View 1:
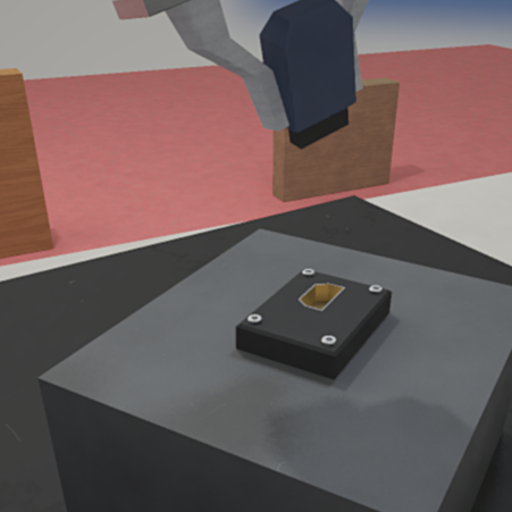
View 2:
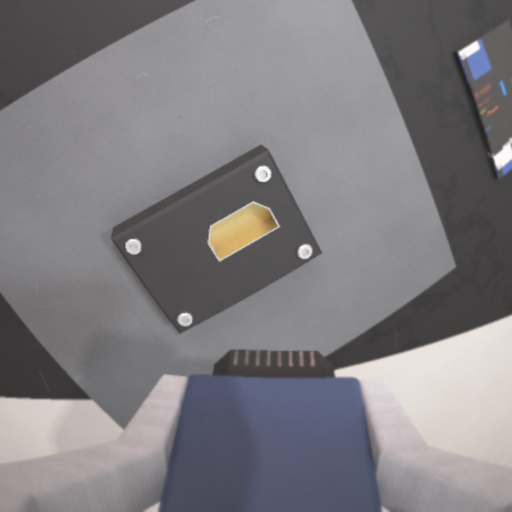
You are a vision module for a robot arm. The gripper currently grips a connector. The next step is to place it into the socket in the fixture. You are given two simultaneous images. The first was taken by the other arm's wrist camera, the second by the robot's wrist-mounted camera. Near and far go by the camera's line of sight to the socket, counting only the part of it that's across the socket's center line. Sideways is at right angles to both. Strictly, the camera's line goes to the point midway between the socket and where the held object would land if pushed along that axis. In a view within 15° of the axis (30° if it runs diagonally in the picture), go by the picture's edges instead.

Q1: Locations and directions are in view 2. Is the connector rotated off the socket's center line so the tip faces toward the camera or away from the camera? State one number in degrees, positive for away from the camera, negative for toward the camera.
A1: -2

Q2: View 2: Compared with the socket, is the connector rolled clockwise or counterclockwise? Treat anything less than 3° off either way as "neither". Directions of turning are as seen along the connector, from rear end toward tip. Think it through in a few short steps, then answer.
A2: Across its tip, its midline runs from (214, 367) to (333, 369)
Matched to the socket, that would run from (222, 383) to (329, 351)
So it's rolled about 27° clockwise
Answer: clockwise

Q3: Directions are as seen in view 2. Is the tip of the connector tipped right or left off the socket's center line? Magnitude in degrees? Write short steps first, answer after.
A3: Tip at (273, 369)
20 mm back along its center line: (271, 461)
If it were straight, that would be at (310, 446)
The difference has a component of 42.0 px left
At about 6.76 px/mm, that's 42.0 / 6.76 = 6.2 mm
Its rear end leans asin(6.2 / 20) = 18° that way, so its tip points right
Answer: right, 18°

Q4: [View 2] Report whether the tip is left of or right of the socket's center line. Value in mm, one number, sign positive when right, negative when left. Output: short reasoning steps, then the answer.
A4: Tip at (273, 369), socket at (240, 229)
Gap along the axis ≈ 68.9 mm
Pushed straight in, it lands at (217, 236)
Its miss has a component of 24.3 px left
Scale that way ≈ 3.09 px/mm
Offset = 24.3 / 3.09 = 7.9 mm
Answer: -7.9
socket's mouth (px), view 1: (320, 295)
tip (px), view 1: (315, 131)
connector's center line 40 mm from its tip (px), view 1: (305, 16)
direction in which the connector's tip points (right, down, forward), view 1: [0.13, 0.66, 0.74]
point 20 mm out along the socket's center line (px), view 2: (254, 253)
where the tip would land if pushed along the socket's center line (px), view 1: (308, 301)

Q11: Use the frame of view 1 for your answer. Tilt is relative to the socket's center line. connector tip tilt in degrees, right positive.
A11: 7

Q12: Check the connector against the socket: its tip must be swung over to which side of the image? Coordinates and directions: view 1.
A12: Left
